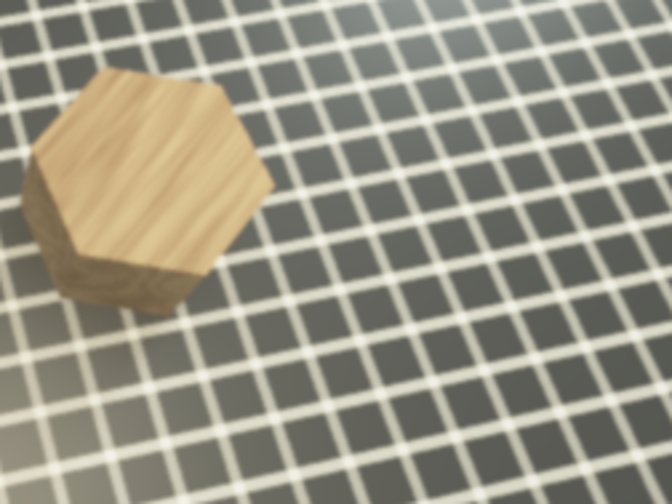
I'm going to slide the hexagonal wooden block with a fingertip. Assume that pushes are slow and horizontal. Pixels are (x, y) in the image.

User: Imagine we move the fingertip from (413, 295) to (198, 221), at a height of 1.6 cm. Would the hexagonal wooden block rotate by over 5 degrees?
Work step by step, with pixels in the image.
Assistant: In the image, it goes mostly left.
The center of mass is at (137, 195).
The push's line passes through the center of mass.
Pushing left, through the center of mass, slides it with almost no turn.
Answer: No.
